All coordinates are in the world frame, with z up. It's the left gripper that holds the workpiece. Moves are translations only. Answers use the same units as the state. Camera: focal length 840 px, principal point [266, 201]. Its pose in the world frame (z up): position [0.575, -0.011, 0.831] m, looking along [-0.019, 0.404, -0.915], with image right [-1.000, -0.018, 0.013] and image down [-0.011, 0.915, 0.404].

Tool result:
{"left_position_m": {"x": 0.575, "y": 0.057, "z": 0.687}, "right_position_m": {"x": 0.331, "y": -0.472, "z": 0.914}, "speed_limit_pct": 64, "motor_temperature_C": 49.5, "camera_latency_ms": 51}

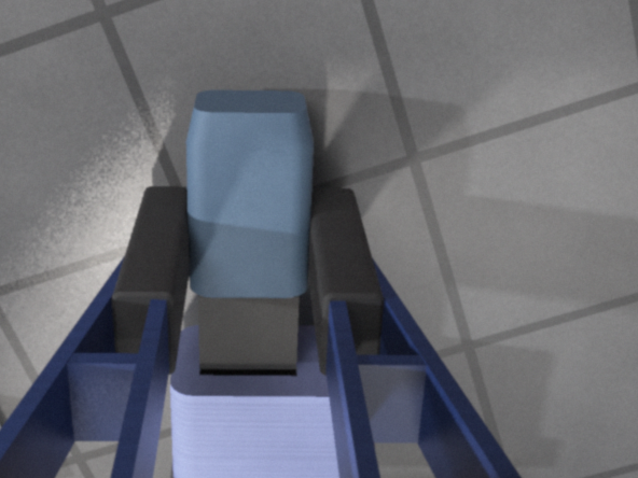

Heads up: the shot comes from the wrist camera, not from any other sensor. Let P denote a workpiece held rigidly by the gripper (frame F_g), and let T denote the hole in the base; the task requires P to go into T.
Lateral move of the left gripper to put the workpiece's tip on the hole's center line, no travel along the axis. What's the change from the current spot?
{"x": 0.000, "y": 0.000, "z": 0.000}
